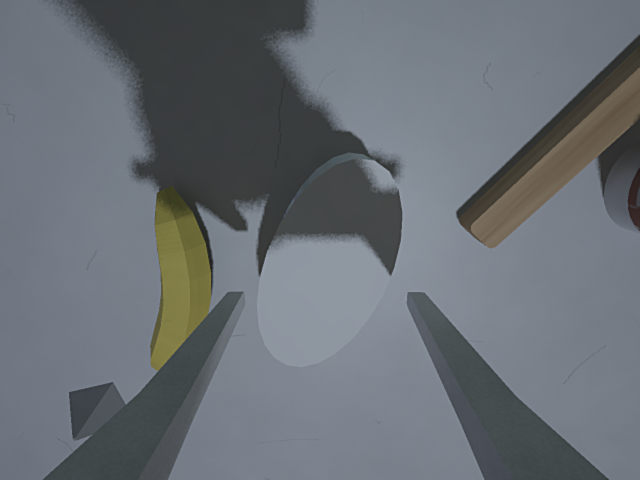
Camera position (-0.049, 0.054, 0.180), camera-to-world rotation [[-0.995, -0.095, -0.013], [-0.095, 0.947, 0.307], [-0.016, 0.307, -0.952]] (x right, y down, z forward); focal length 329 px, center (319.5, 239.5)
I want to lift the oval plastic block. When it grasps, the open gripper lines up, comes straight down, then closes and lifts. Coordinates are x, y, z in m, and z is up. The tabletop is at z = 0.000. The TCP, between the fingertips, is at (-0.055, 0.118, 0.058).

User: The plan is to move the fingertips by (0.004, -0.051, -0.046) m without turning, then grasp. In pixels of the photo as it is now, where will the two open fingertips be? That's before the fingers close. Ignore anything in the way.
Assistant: (260, 161) and (394, 160)

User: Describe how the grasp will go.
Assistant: It slips out as the fingers close.

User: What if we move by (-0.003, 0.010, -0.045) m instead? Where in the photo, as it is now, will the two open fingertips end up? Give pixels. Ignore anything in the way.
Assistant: (268, 275) and (390, 275)

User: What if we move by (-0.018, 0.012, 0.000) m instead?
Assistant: (287, 326) and (444, 326)

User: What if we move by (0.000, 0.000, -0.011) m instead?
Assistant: (250, 285) and (401, 286)

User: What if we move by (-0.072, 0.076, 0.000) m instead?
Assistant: (388, 450) and (526, 451)
